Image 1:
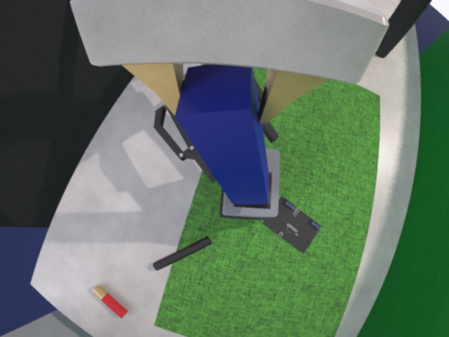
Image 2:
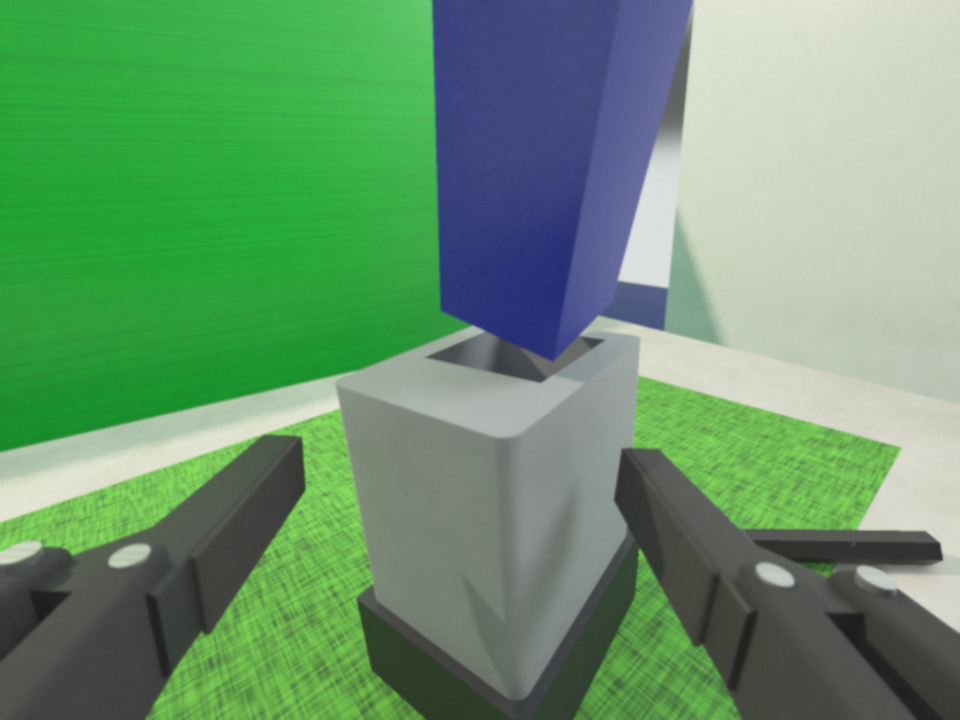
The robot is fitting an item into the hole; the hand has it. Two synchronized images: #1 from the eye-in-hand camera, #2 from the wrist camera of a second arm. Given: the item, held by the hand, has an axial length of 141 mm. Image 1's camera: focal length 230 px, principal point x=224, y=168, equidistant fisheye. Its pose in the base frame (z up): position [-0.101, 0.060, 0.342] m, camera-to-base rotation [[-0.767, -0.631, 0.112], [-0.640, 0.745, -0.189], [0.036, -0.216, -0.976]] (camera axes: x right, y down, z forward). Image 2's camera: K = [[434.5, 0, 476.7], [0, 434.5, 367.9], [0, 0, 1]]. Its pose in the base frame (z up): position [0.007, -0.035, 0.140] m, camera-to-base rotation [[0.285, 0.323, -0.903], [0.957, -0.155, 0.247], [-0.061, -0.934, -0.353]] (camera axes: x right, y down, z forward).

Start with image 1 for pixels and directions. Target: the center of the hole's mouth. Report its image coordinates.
x=253, y=189
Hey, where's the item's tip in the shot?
x=250, y=187
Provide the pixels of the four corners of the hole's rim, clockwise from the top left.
x=235, y=169, x=272, y=172, x=270, y=209, x=233, y=206
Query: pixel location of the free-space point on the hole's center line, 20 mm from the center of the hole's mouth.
x=256, y=186
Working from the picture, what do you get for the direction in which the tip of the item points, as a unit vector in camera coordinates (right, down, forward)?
[0.22, 0.43, 0.87]
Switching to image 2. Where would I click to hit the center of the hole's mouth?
x=516, y=348
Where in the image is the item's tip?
x=528, y=306
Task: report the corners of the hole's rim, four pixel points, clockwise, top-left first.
x=423, y=357, x=500, y=325, x=606, y=339, x=541, y=383
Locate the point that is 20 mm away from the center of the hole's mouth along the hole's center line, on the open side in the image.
x=514, y=282
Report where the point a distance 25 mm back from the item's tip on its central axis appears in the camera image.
x=539, y=221
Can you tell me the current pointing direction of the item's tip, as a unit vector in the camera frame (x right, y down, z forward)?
[-0.03, 0.76, 0.65]
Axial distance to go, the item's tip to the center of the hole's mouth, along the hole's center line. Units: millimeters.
13.5 mm
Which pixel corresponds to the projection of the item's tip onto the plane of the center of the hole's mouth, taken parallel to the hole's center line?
x=529, y=350
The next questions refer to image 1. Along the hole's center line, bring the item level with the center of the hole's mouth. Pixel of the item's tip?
x=248, y=188
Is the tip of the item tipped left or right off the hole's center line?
Right
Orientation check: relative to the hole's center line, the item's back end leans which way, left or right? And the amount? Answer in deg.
15 degrees left
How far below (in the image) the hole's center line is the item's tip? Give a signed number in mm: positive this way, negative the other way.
-0.5
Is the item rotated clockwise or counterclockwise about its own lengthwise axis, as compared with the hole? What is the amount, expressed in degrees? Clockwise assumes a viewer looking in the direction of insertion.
1 degree counterclockwise
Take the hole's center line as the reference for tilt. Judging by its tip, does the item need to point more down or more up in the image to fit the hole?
up
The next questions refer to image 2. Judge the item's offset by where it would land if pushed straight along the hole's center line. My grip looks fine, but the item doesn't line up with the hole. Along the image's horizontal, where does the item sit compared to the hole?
To the right of it.
